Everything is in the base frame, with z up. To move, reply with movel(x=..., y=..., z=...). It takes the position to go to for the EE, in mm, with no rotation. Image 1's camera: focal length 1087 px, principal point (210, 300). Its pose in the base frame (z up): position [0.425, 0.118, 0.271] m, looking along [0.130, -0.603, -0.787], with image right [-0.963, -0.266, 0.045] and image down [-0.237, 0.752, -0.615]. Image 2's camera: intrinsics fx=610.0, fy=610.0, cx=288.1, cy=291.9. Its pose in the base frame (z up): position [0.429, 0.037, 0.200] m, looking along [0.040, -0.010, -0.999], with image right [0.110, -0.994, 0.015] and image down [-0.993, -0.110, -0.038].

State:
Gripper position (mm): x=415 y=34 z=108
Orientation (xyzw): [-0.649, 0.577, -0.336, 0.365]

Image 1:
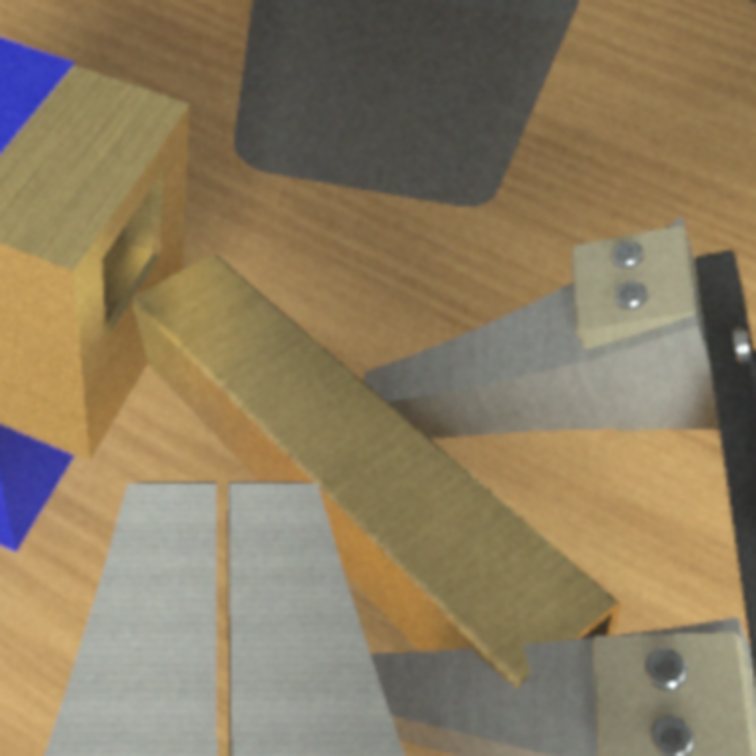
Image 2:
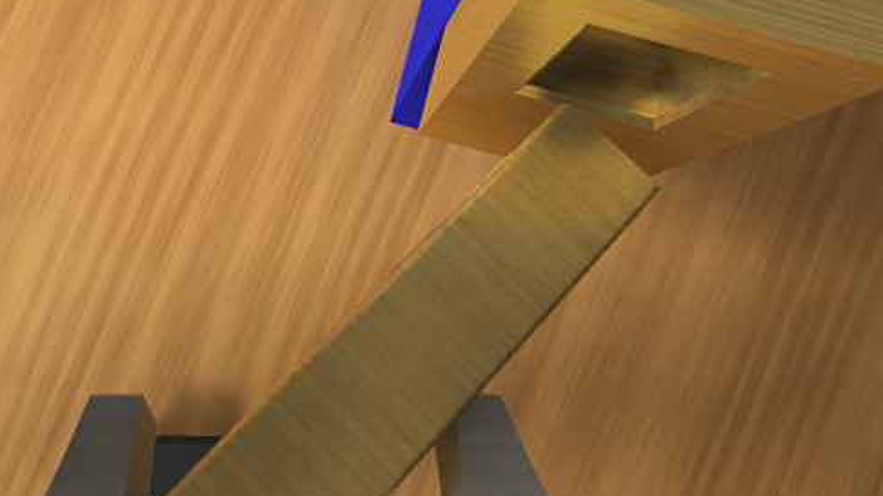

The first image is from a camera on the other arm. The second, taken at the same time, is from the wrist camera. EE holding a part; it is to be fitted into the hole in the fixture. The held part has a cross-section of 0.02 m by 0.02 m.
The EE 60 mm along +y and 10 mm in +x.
movel(x=425, y=94, z=108)
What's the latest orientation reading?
[-0.649, 0.577, -0.336, 0.365]
